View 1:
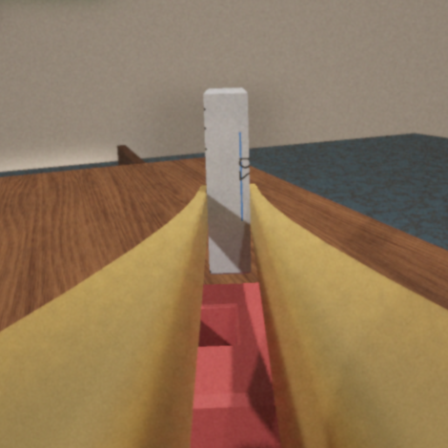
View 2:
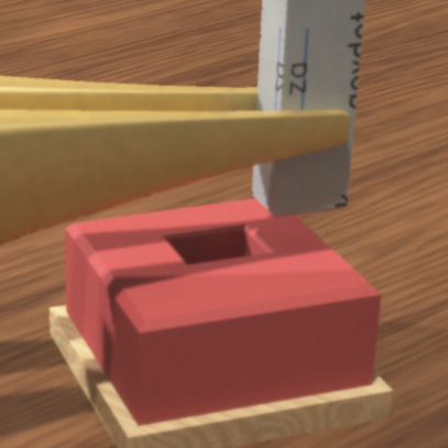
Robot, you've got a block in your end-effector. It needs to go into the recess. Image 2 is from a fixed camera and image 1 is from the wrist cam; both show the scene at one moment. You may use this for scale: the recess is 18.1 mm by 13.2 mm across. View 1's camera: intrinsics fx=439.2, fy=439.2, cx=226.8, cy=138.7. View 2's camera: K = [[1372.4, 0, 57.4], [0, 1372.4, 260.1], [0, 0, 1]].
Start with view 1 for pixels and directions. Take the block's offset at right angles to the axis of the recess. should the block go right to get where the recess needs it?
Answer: no
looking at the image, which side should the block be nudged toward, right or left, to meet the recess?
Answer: left
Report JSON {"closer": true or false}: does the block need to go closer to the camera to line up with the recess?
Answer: {"closer": true}
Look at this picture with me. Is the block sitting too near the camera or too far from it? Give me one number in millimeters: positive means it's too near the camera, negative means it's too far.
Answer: -15.3 mm
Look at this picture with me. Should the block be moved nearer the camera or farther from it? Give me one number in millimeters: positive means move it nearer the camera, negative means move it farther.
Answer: +15.3 mm
